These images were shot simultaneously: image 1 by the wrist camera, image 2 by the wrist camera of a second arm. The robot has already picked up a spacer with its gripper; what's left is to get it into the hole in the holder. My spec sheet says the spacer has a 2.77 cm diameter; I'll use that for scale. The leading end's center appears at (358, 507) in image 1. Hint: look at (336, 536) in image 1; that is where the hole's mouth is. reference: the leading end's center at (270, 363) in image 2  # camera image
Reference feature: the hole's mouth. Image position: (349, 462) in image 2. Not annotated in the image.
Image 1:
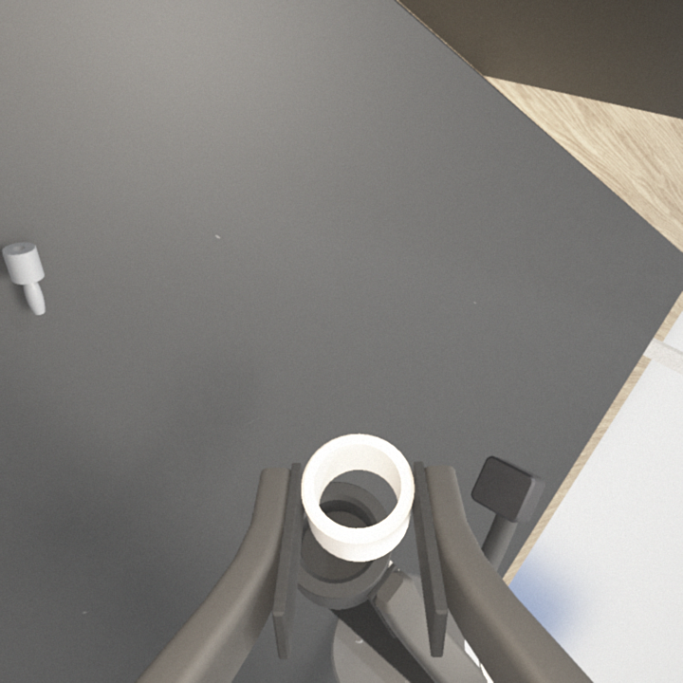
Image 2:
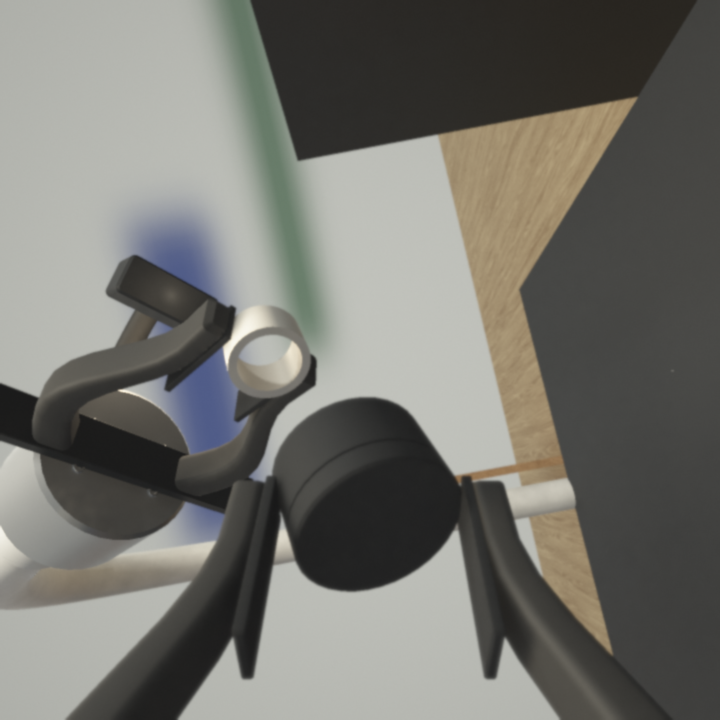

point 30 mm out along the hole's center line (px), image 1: (332, 512)
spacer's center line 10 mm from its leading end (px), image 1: (357, 494)
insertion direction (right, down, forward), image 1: [0.02, 0.56, 0.83]
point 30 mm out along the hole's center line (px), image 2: (319, 399)
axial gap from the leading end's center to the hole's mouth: 55 mm
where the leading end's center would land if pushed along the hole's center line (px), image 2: (311, 468)
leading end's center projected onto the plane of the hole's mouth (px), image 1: (359, 554)
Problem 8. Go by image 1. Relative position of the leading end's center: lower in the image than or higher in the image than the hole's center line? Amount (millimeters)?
6 mm lower
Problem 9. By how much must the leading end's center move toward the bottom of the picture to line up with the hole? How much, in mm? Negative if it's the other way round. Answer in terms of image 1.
-6
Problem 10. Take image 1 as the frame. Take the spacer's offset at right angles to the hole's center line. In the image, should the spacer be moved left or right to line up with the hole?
Left
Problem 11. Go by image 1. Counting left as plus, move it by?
8 mm
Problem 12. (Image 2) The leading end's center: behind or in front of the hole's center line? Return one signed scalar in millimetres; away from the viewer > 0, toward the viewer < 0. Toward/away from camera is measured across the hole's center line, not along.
-3
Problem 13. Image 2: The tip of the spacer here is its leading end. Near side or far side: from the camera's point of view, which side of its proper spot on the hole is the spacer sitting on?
Near side
